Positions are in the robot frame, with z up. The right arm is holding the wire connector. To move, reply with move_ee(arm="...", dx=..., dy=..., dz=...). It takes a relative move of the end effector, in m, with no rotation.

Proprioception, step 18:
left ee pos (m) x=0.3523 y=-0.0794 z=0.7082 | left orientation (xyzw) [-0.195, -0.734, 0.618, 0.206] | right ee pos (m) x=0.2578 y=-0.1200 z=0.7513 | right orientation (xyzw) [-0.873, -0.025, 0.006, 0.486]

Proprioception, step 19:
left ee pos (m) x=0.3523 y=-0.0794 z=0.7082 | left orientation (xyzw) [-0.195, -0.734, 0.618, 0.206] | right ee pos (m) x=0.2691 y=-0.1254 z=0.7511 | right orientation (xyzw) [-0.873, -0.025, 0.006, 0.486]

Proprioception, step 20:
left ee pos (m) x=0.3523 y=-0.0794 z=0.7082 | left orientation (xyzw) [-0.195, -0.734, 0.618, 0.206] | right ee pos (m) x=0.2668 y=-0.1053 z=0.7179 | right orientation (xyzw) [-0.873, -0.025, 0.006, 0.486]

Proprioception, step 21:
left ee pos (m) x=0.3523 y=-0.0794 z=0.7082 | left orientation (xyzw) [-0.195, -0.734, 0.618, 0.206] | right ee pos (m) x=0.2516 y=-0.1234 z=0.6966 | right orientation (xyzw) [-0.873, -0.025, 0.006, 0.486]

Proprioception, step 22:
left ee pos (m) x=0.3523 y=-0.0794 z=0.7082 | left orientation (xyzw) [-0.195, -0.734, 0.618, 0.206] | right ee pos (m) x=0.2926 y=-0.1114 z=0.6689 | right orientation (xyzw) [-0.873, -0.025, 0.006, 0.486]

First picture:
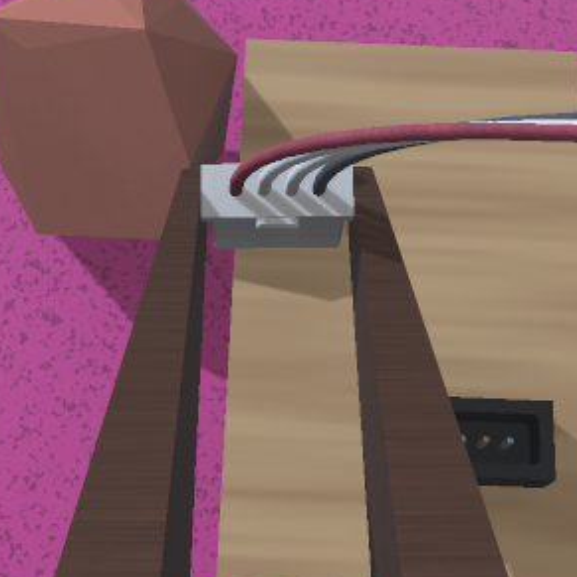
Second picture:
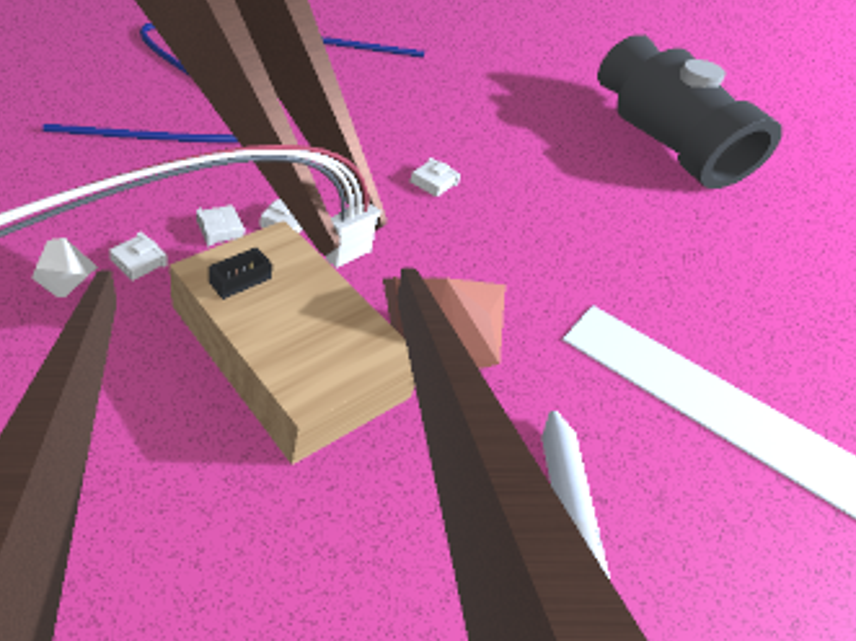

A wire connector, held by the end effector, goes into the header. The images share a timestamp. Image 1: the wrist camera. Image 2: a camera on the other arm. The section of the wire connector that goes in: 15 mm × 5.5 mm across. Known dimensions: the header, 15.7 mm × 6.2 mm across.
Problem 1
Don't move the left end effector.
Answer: move_ee(arm="left", dx=0.0000, dy=0.0000, dz=0.0000)
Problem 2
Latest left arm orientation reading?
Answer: [-0.195, -0.734, 0.618, 0.206]
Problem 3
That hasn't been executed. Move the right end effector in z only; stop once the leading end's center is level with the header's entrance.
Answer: move_ee(arm="right", dx=0.0000, dy=0.0000, dz=-0.0108)
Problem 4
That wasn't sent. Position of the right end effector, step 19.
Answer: x=0.2691 y=-0.1254 z=0.7511
